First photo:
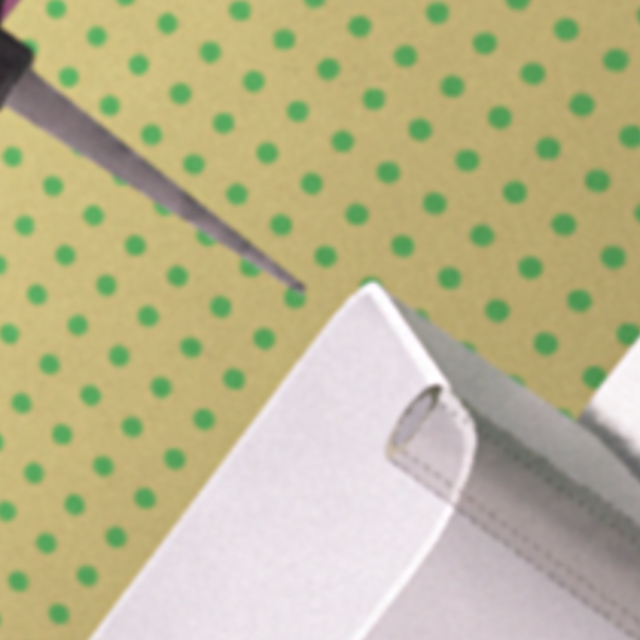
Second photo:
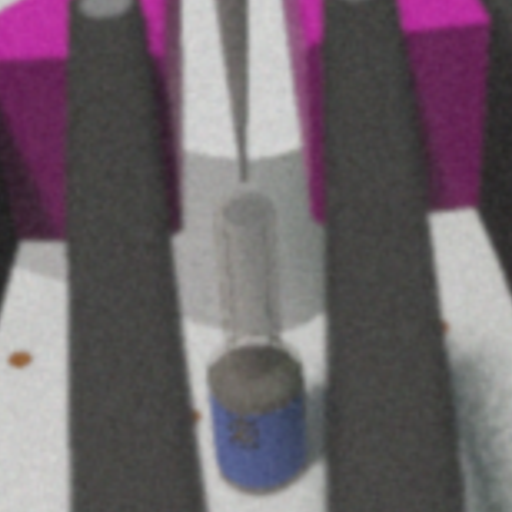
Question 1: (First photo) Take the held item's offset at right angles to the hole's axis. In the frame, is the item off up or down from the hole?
up
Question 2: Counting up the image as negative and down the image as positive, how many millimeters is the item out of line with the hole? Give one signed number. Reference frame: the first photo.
-5.0 mm
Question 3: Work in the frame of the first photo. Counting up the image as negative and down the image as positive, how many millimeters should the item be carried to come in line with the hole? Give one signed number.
+5.0 mm
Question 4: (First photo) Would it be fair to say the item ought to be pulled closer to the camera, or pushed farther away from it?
pushed
